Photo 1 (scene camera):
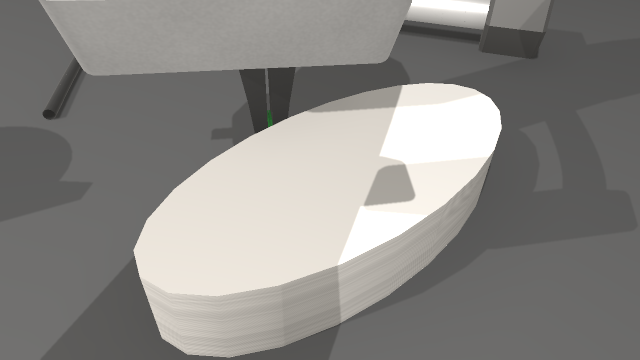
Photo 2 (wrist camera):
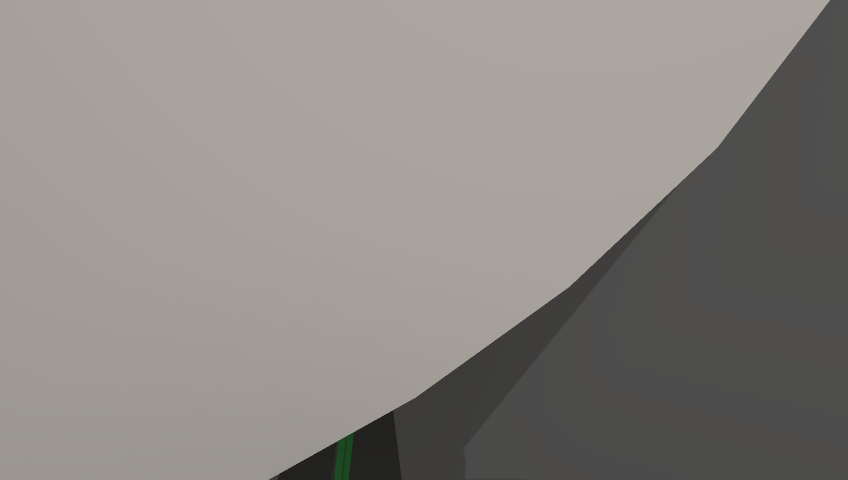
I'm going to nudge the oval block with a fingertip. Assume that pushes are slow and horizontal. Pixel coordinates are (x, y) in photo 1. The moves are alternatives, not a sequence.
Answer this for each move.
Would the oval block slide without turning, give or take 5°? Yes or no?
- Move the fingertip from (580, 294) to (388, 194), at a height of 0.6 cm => No
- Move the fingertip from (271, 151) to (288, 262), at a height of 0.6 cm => No
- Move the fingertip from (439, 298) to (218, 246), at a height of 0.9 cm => No
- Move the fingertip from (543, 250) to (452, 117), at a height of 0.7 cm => No
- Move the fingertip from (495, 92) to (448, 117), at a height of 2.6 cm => Yes
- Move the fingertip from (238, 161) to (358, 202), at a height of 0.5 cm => Yes
